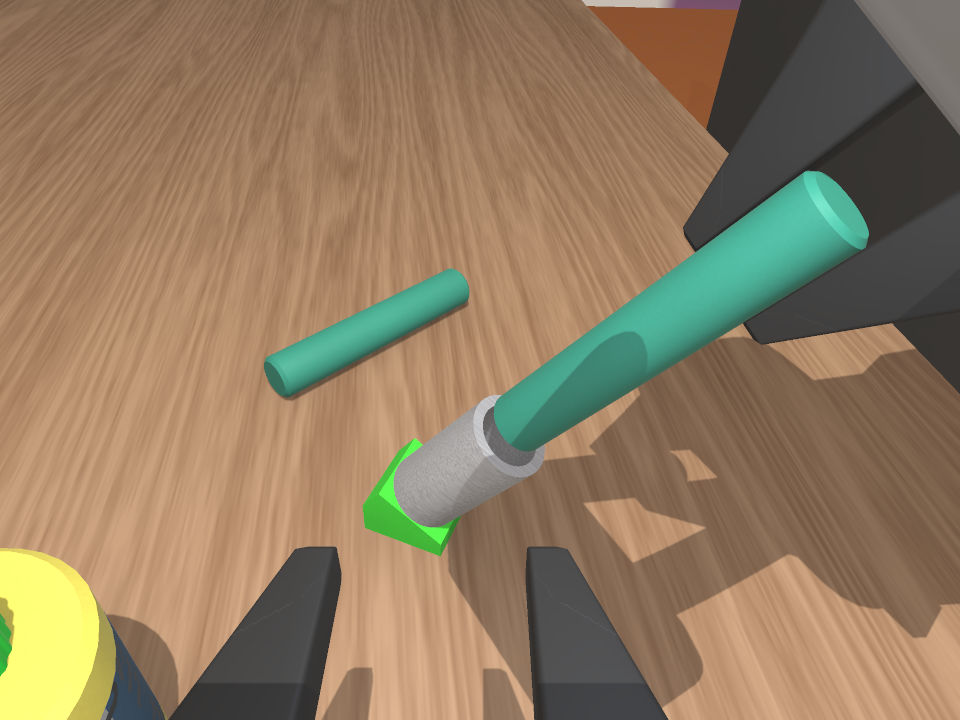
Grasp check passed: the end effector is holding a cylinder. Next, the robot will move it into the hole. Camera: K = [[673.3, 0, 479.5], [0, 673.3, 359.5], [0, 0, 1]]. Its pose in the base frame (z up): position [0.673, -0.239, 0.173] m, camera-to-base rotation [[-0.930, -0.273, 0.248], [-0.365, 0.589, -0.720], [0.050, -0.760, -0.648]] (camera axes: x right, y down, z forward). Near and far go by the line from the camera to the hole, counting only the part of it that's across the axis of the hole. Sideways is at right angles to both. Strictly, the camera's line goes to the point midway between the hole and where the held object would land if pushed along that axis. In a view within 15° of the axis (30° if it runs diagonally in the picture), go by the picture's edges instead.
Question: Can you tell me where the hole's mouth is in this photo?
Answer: (510, 434)
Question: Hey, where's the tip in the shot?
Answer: (516, 423)
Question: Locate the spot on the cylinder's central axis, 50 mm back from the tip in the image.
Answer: (660, 326)
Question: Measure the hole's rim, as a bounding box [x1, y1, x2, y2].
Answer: [482, 405, 536, 466]
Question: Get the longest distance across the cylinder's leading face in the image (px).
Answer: 54 px
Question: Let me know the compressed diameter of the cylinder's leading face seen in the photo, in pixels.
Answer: 36 px
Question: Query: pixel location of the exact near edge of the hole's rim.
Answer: (490, 448)
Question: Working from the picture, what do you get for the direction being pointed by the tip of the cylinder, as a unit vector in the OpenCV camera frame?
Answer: [-0.57, 0.47, 0.67]
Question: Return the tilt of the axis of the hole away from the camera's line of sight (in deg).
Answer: 46°
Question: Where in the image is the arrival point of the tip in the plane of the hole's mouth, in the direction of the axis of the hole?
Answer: (513, 426)
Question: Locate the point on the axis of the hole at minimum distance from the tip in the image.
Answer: (513, 432)
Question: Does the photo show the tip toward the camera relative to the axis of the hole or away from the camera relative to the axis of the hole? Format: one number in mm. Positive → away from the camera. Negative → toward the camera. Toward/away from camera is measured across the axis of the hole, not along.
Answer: 2.8
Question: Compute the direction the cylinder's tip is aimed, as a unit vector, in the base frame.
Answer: [0.57, 0.00, -0.82]
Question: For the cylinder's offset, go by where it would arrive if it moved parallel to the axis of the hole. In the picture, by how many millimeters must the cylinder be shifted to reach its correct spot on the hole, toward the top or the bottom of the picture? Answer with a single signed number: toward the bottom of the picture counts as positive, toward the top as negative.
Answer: +1.5 mm
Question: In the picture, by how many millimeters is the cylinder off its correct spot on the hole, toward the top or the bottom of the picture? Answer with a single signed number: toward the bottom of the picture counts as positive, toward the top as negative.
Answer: -1.5 mm
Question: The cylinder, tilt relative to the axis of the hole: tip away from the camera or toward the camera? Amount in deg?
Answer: 0°
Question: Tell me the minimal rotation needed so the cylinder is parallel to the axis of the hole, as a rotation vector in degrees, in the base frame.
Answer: [0, 0, 0]
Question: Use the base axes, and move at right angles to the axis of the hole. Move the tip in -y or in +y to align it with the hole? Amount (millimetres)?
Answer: +y, 3.1 mm
